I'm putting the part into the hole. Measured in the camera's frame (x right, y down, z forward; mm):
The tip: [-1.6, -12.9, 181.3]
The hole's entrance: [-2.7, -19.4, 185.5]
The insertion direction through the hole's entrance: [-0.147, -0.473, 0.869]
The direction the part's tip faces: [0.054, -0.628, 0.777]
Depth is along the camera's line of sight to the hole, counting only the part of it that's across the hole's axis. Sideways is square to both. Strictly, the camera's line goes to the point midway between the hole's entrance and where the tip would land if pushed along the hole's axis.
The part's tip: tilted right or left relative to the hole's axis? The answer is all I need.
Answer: right
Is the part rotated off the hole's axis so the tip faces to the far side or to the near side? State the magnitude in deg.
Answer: near side, 7 degrees
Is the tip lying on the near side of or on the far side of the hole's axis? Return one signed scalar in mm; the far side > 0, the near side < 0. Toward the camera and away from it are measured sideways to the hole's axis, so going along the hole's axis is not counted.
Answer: 3.5
